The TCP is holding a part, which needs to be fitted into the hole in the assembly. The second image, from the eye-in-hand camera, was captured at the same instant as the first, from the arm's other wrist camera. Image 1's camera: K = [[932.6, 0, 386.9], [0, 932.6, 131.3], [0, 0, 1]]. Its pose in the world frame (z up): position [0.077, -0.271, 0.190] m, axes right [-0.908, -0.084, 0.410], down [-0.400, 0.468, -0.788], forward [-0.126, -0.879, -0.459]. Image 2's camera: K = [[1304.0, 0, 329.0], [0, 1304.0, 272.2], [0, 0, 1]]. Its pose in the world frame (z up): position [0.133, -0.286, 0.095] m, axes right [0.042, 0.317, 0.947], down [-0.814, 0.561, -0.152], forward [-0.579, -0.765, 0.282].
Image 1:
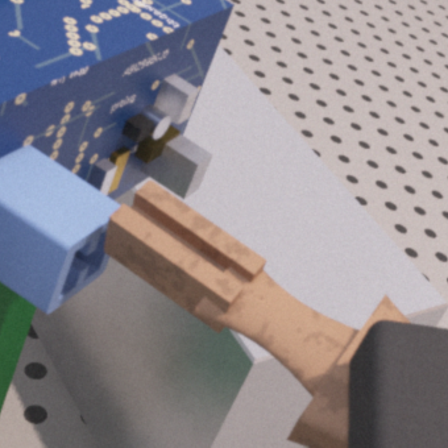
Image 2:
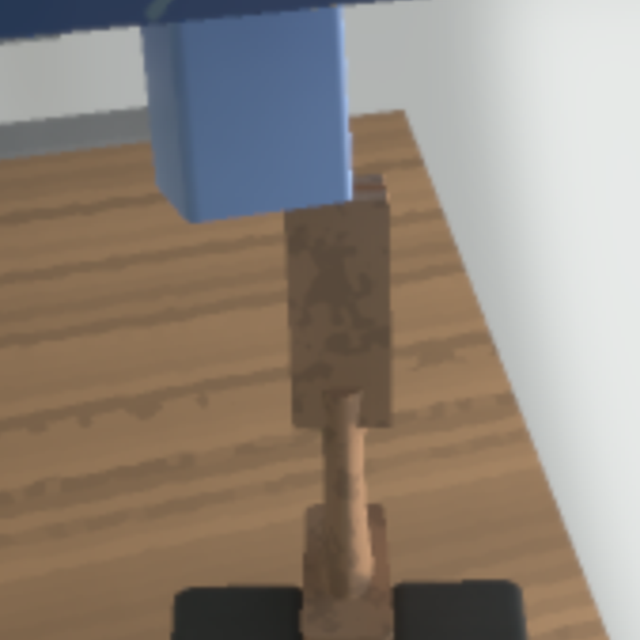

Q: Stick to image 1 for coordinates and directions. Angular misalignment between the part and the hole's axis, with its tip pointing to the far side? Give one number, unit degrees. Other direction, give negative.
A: -1
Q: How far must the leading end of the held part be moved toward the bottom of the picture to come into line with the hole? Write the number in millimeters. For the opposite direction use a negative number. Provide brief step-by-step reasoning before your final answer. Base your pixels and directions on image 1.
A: Tip at x=126, y=215, hole at x=88, y=260
Gap along the axis ≈ 1.3 mm
Pushed straight in, it lands at x=116, y=209
Its miss has a component of 59.3 px toward the top of the picture
Scale that way ≈ 9.06 px/mm
Offset = 59.3 / 9.06 = 6.5 mm
=> +6.5
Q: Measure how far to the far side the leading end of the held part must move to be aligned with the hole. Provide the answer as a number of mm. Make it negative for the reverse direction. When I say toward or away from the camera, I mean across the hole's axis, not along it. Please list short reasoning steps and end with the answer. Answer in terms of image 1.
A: Image 1: tip at x=126, y=215, hole at x=88, y=260
Image 2: tip at x=336, y=187, hole at x=251, y=191
Let g be the gap along the axis, d the offset away from image 1's camera, and s the offset downward in image 1
s ≈ -6.5 mm
In image 1 it looks 0.3 mm out along the axis: 0.95 g + 0.32 d + 0.01 s = 0.3
In image 2 it looks 5.8 mm across the axis (right is positive): -0.83 d - 0.55 s = 5.8
Solving: g = 1.3 mm, d = -2.7 mm
=> +2.7
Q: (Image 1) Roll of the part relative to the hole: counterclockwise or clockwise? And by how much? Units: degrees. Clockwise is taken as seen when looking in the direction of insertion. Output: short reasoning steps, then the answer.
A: Across its tip, its midline runs from x=105, y=234 to x=145, y=196
Matched to the hole, that would run from x=107, y=227 to x=143, y=202
So it's rolled about 18° counterclockwise
=> 18 degrees counterclockwise
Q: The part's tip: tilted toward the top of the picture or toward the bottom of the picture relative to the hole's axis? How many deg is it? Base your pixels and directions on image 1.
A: 1 degree up
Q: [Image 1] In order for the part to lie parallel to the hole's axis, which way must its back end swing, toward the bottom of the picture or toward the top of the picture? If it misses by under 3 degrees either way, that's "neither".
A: neither
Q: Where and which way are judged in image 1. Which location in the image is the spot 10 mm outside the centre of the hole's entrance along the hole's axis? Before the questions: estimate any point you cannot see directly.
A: x=158, y=308
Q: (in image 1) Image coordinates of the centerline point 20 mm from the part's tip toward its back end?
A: x=269, y=315
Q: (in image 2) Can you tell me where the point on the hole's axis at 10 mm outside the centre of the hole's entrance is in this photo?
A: x=262, y=334
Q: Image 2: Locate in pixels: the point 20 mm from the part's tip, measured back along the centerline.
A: x=343, y=452
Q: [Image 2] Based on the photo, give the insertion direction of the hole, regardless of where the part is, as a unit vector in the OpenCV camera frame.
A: [-0.05, -0.94, -0.33]
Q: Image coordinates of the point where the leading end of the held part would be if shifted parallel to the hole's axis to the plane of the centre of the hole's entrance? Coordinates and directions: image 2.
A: x=335, y=169
